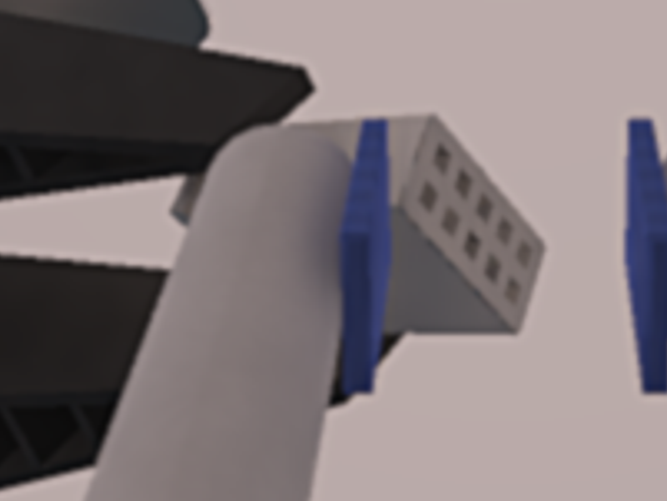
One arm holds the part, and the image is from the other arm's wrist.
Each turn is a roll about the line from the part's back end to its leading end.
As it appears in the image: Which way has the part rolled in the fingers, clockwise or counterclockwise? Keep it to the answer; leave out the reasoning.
Counterclockwise
